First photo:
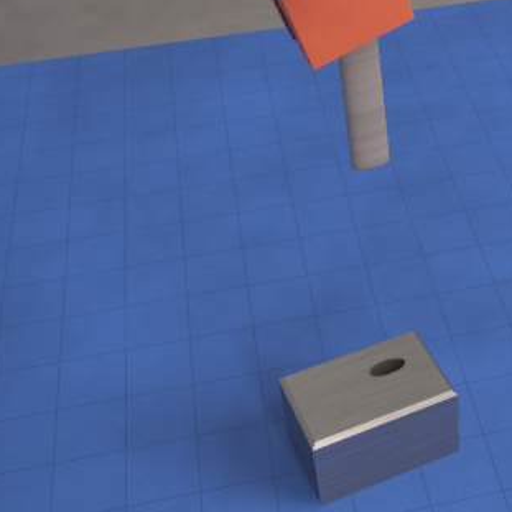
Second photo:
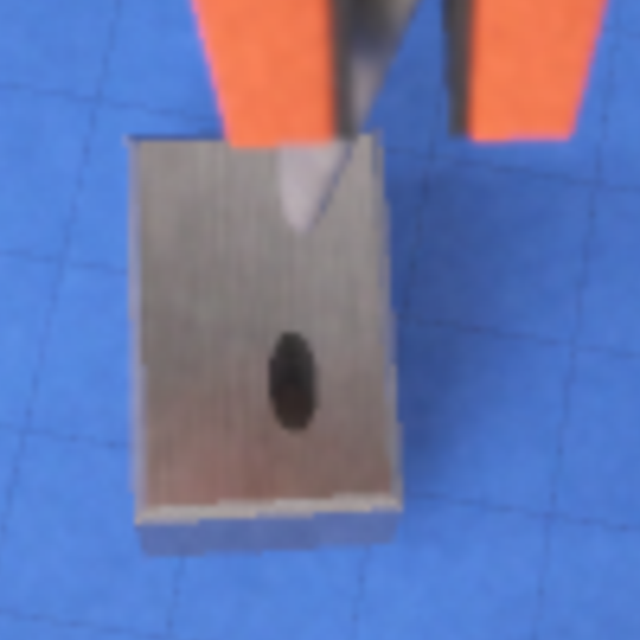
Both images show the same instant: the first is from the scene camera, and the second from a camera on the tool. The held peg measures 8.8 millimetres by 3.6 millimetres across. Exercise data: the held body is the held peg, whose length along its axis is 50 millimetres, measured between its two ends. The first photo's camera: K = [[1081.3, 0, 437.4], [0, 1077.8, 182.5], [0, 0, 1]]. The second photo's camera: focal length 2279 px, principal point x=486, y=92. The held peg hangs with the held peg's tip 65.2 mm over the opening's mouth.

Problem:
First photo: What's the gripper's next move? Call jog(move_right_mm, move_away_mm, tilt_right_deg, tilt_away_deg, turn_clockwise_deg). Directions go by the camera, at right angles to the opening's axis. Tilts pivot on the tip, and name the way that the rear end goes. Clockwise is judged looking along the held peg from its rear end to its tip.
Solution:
jog(-0.1, 0.0, 2, -6, -1)
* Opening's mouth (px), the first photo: x=387, y=367
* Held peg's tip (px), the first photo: x=371, y=165
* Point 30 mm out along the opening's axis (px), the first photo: x=380, y=282
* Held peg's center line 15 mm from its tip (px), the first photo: x=364, y=105
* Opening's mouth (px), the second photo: x=293, y=381
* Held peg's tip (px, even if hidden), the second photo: x=302, y=176
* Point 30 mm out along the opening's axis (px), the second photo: x=296, y=302
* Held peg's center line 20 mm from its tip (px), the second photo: x=341, y=80
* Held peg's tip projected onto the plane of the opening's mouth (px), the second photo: x=293, y=382
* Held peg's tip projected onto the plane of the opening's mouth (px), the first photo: x=387, y=367
